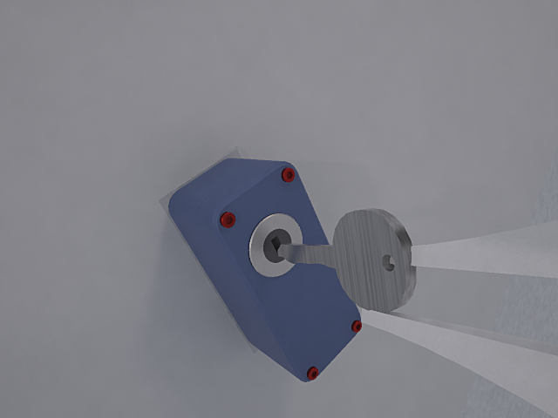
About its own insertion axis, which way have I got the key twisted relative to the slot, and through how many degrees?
Clockwise, through 26.9 degrees.
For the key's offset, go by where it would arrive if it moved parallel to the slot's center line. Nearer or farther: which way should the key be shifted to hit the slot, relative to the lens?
Farther
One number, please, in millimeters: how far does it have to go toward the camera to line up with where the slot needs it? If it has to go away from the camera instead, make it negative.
-1.3 mm
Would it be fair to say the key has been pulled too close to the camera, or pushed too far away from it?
pulled
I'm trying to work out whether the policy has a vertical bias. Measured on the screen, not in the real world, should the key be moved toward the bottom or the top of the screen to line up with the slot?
Top
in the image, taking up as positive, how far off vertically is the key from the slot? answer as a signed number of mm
-1.9 mm
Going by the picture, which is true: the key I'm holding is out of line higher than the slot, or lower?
lower
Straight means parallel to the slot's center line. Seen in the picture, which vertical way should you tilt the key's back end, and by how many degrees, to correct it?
Down, 8.0°
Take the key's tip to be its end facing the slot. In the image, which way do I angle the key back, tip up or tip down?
Tip up
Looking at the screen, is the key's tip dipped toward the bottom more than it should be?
Yes
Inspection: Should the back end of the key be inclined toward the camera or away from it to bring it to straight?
The back end should be inclined 8.4° away from the camera.
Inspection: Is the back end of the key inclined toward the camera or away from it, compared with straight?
The back end is inclined 8.4° toward the camera.
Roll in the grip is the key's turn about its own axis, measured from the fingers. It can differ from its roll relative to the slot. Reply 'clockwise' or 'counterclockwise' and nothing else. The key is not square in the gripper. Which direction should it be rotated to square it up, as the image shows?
clockwise
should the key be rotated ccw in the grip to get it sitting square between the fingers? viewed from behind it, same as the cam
no
